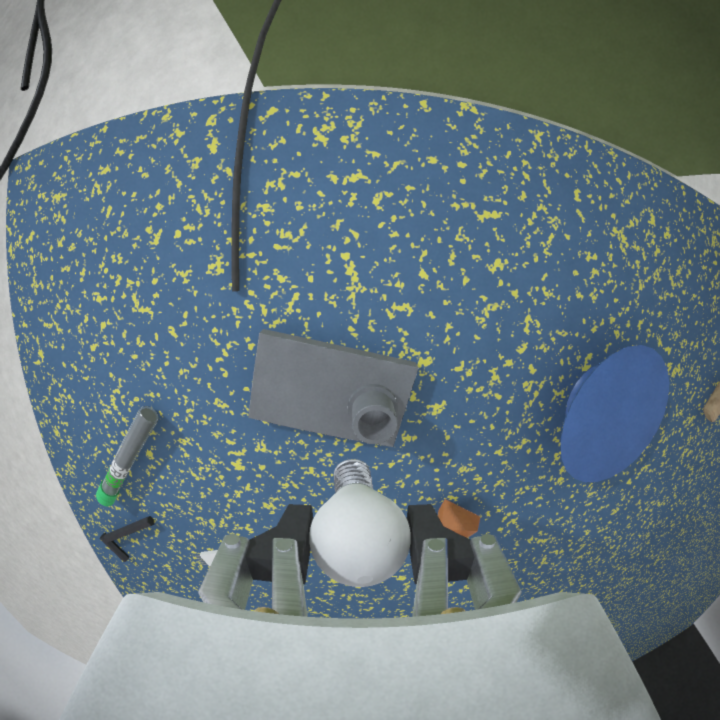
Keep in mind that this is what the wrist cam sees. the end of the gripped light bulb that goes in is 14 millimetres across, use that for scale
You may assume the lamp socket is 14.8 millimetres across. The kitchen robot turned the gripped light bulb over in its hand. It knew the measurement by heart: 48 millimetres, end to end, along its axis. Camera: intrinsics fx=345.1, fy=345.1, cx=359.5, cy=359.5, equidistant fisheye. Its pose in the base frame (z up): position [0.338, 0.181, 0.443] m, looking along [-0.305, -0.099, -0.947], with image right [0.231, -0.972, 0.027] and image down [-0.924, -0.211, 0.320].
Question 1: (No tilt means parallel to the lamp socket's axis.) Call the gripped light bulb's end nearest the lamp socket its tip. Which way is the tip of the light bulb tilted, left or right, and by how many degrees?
Left, 4 degrees
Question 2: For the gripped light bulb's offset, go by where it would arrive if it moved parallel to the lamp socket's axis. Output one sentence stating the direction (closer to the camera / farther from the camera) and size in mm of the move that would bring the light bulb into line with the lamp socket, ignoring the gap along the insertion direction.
Move it 6.9 mm closer to the camera.
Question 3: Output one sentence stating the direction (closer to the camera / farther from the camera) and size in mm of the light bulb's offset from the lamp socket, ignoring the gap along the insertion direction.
The light bulb is 6.9 mm farther from the camera.
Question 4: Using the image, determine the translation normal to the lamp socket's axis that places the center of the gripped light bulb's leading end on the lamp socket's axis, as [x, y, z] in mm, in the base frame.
[9.7, -8.1, 0.0]
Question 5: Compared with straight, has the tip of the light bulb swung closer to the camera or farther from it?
closer
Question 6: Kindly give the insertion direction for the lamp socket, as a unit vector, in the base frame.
[0.00, 0.00, -1.00]
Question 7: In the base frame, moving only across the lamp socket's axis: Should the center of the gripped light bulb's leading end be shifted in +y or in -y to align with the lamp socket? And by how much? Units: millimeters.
-y, 8.1 mm
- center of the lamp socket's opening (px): (375, 425)
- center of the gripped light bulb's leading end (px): (351, 471)
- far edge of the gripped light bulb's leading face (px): (353, 484)
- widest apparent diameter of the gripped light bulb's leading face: 35 px
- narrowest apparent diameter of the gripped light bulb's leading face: 26 px
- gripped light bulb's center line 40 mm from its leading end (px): (362, 558)
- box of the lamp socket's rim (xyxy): [357, 410, 392, 440]
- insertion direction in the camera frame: [-0.03, -0.32, 0.95]
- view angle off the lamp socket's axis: 30°
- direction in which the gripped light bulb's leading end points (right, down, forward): [-0.10, -0.39, 0.91]
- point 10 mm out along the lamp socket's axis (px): (376, 437)
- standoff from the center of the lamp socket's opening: 22.6 mm
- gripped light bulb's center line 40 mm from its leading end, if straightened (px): (353, 552)
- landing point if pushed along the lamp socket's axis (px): (351, 440)
